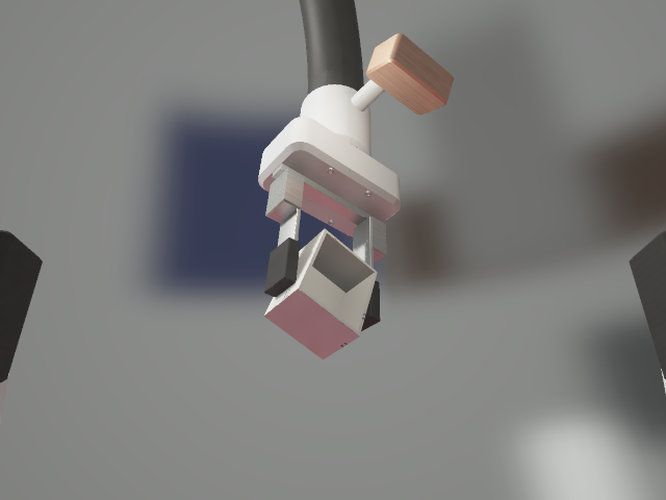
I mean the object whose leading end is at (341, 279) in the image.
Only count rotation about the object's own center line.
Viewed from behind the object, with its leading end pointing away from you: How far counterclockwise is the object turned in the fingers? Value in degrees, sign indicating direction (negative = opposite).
18

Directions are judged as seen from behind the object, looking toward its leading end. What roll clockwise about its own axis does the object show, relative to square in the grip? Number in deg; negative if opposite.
-18

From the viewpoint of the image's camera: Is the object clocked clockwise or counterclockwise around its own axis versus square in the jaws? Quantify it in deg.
18° clockwise

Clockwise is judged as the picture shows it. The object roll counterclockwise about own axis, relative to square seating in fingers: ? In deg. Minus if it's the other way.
-18
